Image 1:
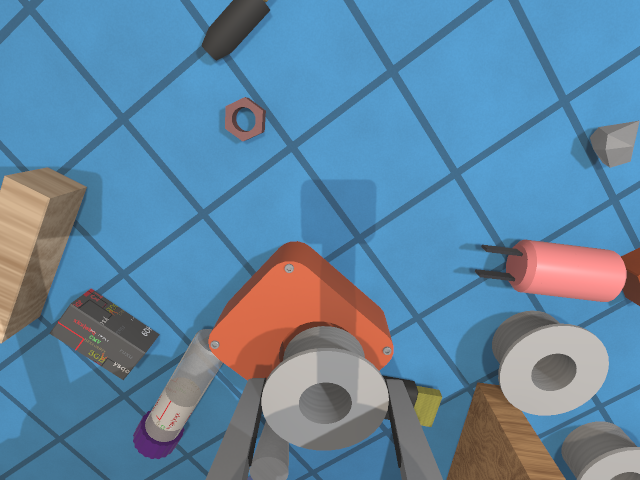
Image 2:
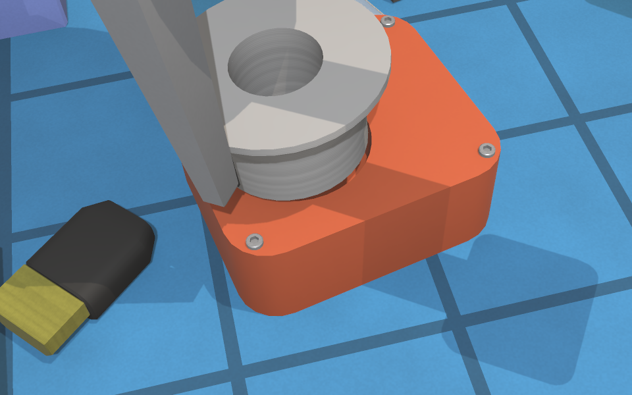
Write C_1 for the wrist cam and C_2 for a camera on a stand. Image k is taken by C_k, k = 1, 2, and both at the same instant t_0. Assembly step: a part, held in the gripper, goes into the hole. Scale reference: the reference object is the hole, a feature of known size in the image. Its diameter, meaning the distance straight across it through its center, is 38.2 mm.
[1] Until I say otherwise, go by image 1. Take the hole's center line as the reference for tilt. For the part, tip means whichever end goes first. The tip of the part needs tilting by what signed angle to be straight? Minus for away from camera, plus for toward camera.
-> -3°
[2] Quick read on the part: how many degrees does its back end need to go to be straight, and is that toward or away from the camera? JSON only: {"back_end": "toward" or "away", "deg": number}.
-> {"back_end": "toward", "deg": 3}
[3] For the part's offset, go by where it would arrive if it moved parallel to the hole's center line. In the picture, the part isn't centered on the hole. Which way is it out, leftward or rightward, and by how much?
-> Rightward, 2 mm
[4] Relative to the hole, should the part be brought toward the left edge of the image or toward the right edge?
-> It should be brought toward the left edge.
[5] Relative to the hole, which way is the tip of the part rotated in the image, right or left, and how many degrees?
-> Left, 2 degrees
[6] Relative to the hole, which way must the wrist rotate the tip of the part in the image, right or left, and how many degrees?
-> Right, 2 degrees
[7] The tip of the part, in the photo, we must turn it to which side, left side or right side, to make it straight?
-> right
